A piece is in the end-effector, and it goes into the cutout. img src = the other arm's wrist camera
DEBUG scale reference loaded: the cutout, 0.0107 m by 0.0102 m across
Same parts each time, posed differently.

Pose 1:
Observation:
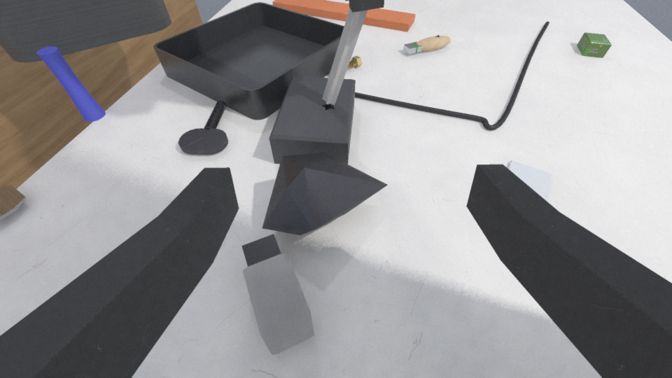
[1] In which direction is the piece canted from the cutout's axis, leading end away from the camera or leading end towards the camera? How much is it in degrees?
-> away, 2 degrees
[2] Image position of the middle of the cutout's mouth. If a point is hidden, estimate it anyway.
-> (328, 106)
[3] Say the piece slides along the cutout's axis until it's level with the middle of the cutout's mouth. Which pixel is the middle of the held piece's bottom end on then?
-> (329, 103)
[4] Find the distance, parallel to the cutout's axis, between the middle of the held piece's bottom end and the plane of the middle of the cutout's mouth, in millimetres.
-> 2.1 mm

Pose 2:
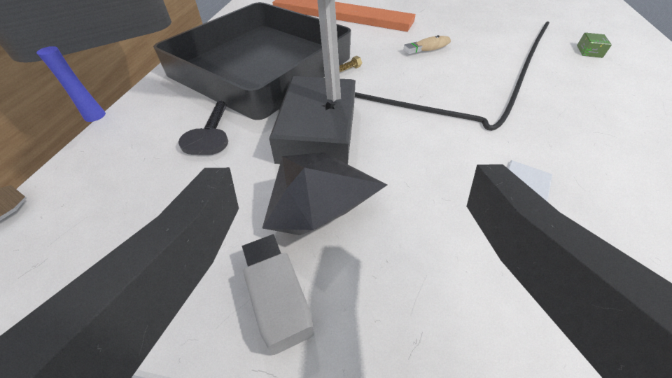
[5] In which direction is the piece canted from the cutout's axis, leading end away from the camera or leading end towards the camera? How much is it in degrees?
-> towards, 4 degrees
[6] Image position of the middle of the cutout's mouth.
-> (328, 106)
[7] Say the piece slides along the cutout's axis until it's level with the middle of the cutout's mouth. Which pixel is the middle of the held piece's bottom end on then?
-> (334, 102)
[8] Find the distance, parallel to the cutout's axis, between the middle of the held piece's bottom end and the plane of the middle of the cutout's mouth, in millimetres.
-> 3.3 mm

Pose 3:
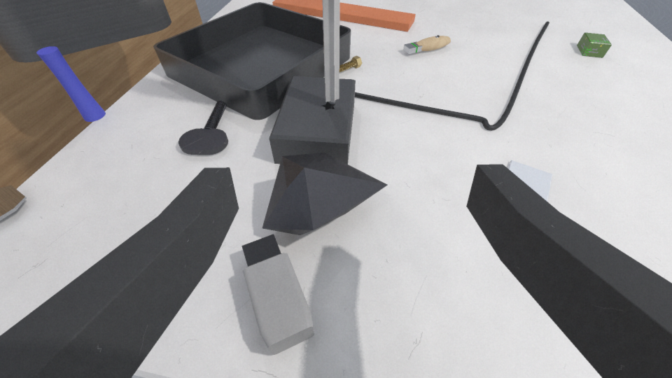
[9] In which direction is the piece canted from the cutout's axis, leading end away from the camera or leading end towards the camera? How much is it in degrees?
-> towards, 2 degrees
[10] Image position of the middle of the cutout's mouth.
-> (328, 106)
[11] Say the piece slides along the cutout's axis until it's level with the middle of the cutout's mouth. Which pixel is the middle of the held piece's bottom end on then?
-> (331, 105)
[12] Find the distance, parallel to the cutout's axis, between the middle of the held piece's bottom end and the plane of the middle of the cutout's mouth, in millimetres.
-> 5.1 mm

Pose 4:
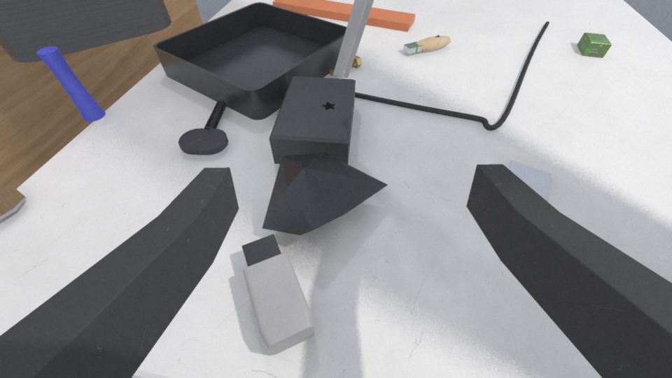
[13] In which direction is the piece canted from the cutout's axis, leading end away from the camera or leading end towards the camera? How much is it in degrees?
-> away, 3 degrees
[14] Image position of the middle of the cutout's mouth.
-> (328, 106)
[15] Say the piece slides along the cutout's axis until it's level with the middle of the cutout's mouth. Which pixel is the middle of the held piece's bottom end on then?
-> (340, 106)
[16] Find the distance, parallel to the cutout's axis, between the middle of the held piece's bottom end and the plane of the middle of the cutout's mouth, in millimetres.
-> 23.9 mm

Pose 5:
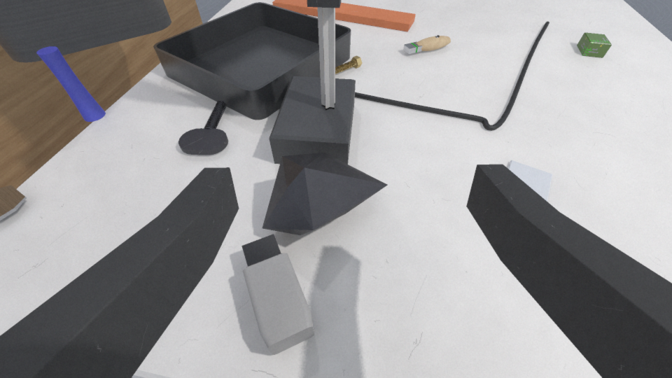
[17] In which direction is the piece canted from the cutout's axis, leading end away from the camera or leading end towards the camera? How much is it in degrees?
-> 0 degrees
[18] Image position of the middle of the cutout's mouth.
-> (328, 106)
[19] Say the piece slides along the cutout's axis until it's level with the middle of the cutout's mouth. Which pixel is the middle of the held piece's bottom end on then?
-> (328, 106)
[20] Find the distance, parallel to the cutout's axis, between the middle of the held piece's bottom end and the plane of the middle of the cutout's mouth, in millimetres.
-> 1.0 mm

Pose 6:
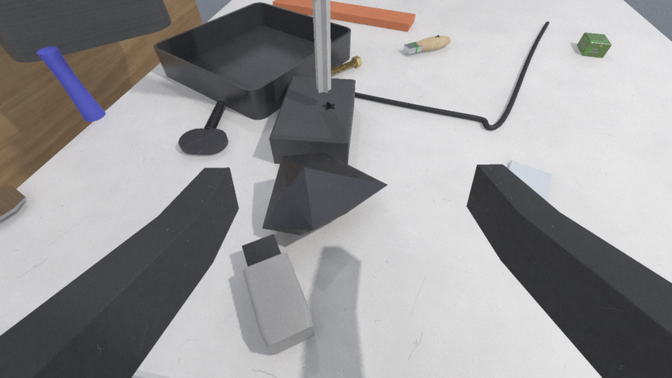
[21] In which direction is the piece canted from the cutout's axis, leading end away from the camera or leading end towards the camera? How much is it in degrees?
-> towards, 5 degrees
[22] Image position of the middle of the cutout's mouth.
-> (328, 106)
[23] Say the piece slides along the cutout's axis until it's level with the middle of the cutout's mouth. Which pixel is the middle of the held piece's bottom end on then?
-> (324, 106)
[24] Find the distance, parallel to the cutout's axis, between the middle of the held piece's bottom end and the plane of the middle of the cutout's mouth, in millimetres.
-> 12.3 mm
